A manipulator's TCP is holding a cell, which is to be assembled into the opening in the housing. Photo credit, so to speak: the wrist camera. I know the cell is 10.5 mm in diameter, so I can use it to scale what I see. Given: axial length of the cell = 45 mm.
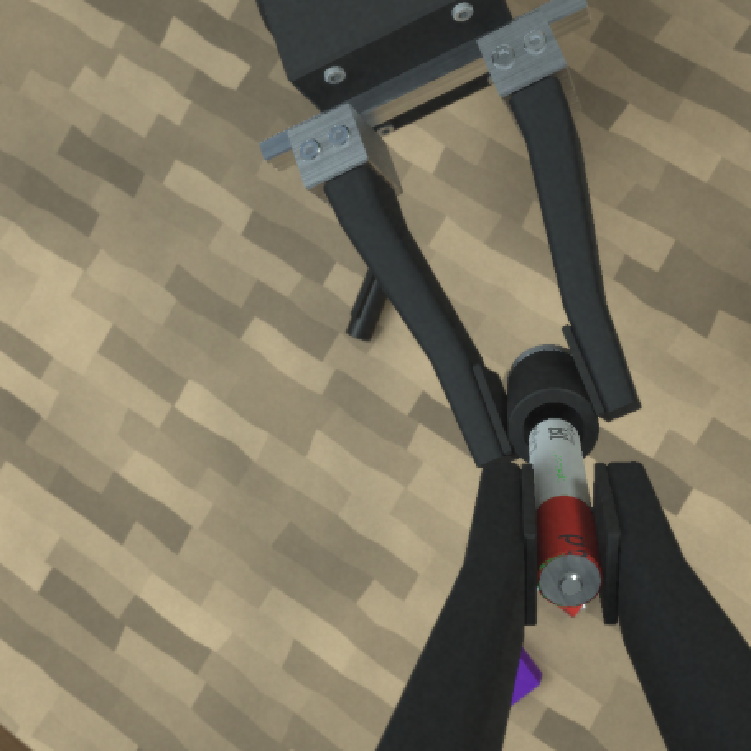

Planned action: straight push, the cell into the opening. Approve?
Yes. It's lined up and straight, so guide it straight in.
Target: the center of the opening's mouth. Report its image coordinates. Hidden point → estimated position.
(553, 430)
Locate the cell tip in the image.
(554, 440)
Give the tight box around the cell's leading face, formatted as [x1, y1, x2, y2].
[529, 418, 578, 462]
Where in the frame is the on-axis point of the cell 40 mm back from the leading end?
(568, 564)
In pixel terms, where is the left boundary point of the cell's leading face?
(529, 443)
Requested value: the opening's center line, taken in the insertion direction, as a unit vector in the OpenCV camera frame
[-0.01, -0.32, 0.95]
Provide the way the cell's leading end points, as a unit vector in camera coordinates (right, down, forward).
[-0.01, -0.32, 0.95]
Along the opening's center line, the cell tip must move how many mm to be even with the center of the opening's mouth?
5.1 mm
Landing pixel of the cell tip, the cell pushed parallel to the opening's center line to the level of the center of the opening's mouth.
(552, 428)
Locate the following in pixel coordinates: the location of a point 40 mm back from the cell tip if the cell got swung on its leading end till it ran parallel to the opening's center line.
(568, 564)
